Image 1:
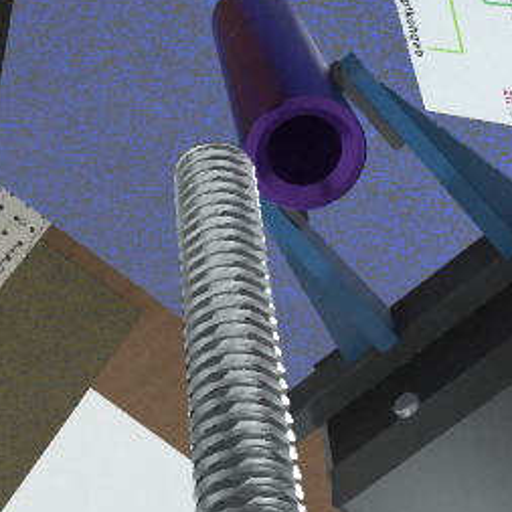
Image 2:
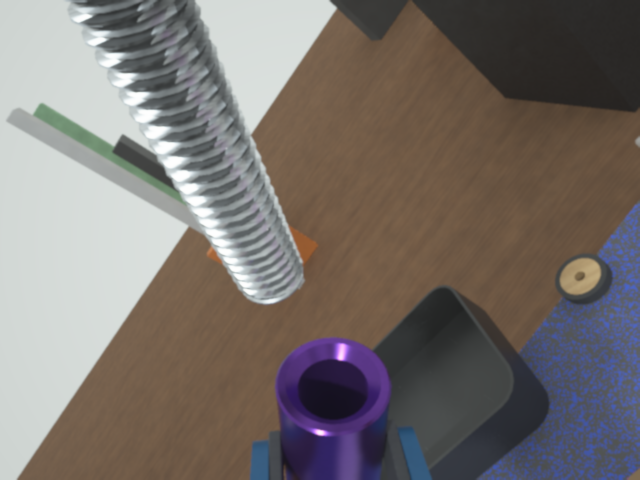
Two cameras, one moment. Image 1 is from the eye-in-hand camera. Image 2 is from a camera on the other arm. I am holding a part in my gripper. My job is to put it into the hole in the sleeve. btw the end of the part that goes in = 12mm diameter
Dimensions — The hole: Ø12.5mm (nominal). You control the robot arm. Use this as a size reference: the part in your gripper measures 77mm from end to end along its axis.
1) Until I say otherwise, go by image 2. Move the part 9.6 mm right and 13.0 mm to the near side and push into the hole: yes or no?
No. Swing the part's back end 11 degrees right and 14 degrees to the far side, pivoting on its tip. Then make that move, and push it straight in.
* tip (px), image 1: (213, 170)
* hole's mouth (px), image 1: (306, 155)
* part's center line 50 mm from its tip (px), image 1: (245, 471)
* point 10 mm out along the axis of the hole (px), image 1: (316, 180)
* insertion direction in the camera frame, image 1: [-0.08, -0.44, 0.90]
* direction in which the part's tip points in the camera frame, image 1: [-0.08, -0.69, 0.72]
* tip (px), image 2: (271, 276)
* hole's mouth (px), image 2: (333, 380)
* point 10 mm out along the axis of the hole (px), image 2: (333, 342)
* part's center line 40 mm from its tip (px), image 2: (174, 85)
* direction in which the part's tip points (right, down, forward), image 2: [0.20, 0.59, 0.78]
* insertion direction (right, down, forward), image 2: [0.01, 0.79, 0.62]
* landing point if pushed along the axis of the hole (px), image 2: (277, 327)
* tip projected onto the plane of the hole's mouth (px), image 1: (208, 137)
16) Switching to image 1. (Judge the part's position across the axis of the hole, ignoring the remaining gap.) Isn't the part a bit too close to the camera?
Yes
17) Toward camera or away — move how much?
7.8 mm away from the camera.
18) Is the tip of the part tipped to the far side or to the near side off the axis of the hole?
near side
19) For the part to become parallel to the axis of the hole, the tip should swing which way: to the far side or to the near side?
far side
